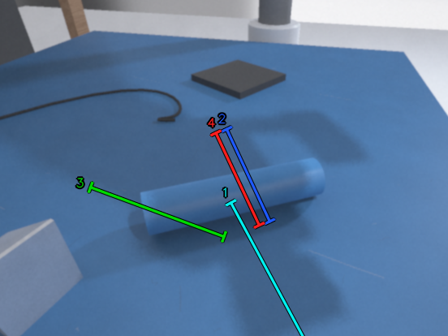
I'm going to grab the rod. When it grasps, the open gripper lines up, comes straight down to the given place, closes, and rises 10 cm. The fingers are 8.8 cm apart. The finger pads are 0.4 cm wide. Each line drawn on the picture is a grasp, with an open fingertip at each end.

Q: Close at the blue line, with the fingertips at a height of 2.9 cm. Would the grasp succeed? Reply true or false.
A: false
